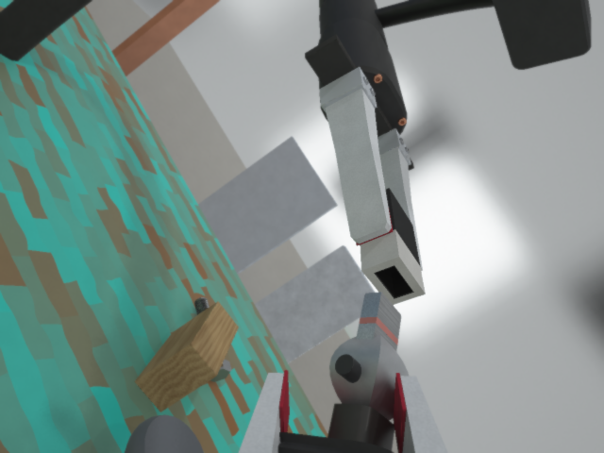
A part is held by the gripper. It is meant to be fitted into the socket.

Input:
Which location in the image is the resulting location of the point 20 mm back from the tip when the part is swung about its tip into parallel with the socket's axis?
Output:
[389, 355]
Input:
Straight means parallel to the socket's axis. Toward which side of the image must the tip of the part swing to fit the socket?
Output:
Left
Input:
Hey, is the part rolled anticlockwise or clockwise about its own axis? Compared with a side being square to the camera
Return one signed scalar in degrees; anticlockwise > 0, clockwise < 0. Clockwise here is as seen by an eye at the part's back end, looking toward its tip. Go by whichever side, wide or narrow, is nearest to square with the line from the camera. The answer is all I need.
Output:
+30
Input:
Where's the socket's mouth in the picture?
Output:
[394, 282]
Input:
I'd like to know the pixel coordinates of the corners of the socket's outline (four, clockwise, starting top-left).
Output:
[375, 273], [394, 266], [412, 292], [394, 298]
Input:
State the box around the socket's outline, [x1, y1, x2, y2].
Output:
[375, 266, 412, 298]
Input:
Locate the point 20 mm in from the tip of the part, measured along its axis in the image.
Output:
[374, 359]
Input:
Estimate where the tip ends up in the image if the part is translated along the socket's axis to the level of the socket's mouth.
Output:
[378, 248]
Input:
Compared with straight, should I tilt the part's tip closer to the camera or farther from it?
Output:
Farther from the camera.
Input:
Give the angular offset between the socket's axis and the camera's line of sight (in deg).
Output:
50
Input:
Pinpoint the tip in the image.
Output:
[383, 303]
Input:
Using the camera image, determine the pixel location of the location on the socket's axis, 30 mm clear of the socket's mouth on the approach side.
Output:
[402, 345]
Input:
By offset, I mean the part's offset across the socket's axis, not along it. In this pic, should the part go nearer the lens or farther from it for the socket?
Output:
Farther
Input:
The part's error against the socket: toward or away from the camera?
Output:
Toward
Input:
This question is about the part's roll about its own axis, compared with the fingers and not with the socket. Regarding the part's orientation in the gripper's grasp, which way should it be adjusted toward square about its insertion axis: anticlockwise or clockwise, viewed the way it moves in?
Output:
Clockwise
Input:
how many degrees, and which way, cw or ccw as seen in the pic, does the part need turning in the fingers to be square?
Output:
31° cw
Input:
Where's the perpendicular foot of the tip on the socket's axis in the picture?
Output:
[401, 338]
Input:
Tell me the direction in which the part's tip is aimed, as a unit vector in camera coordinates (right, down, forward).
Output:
[0.23, -0.80, 0.55]
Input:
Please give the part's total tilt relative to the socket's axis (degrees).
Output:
17
